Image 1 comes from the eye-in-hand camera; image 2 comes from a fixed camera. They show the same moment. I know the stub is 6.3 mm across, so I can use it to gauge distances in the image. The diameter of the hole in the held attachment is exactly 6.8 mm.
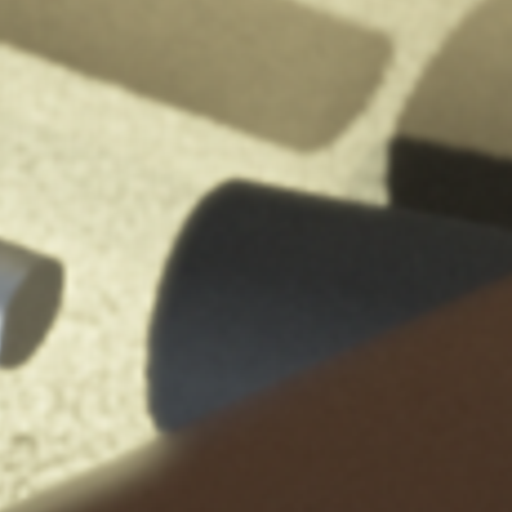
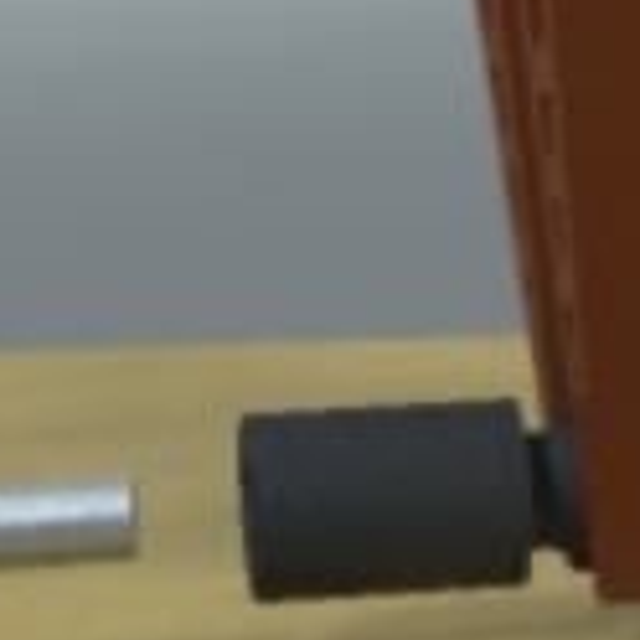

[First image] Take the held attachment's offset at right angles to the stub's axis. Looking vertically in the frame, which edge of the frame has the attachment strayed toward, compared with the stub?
The top edge
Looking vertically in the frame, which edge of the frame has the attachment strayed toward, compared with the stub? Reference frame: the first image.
The top edge
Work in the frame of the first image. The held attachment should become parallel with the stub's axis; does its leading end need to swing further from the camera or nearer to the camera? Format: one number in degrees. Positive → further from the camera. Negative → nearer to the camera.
-3
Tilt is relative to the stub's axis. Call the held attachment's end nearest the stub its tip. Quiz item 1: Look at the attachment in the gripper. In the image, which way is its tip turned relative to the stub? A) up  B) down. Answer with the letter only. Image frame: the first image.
B
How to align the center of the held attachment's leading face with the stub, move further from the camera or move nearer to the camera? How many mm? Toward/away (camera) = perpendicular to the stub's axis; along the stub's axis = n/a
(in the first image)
further, 1.4 mm
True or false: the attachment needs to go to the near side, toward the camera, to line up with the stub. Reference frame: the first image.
False
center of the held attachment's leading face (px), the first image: (206, 313)
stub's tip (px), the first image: (31, 314)
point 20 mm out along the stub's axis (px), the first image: (413, 447)
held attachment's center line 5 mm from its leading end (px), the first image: (306, 332)
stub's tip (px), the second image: (134, 519)
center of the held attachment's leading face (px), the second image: (247, 509)
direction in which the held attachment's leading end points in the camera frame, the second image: [-0.99, 0.08, -0.12]
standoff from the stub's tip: 8.3 mm
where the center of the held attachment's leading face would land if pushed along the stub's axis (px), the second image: (139, 518)
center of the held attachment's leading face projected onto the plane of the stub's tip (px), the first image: (45, 256)
